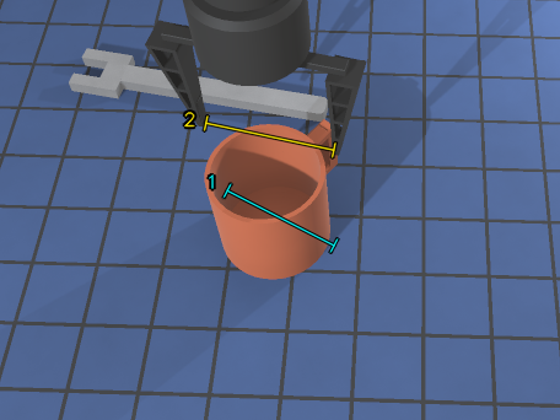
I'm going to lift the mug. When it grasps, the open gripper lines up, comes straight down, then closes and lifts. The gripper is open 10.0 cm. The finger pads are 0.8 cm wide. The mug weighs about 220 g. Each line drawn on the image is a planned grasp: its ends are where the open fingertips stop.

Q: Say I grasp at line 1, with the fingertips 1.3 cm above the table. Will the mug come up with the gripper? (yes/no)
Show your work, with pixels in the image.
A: Open fingertips: (227, 190) and (334, 245)
Way in: clear.
The fingers overlap it by 7.0 cm from their tips.
Width at the pads: 8.4 cm
Once gripped, the pads press on it about 10° from head-on.
Weight: about 220 g
Center of mass: (277, 203), 0.1 cm horizontally from the middle of where it's gripped
The pads can hold that.
Answer: yes
